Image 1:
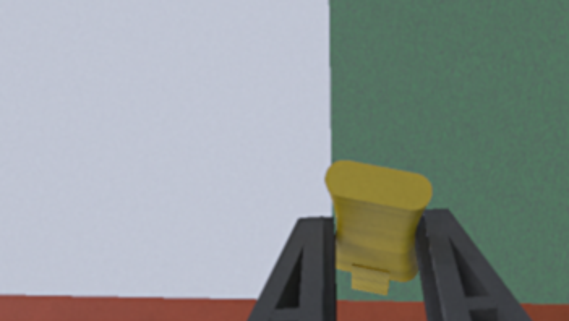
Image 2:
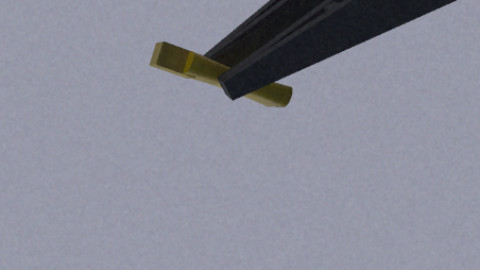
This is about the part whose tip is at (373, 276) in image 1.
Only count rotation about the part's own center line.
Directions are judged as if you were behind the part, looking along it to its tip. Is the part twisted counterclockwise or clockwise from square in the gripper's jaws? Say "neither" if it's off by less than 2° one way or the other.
Clockwise
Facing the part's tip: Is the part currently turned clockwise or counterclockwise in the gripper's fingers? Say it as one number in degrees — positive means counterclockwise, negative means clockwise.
15.3
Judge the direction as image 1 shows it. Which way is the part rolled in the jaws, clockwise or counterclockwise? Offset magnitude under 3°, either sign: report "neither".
Clockwise
